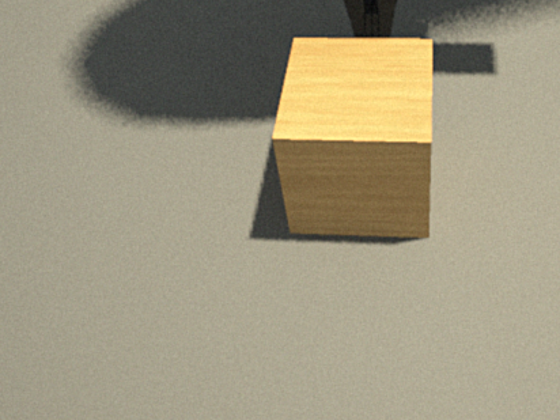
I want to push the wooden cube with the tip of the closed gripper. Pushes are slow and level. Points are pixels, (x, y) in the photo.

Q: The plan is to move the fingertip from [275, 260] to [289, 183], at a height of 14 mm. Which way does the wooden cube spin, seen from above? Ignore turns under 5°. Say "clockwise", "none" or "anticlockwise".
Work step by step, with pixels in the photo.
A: In the photo, it goes mostly up.
The center of mass is at [360, 136]. Projected to the push's height, it's at [361, 149].
The push's line passes left of the center of mass.
Pushing up, left of the center of mass, turns it clockwise.
Answer: clockwise
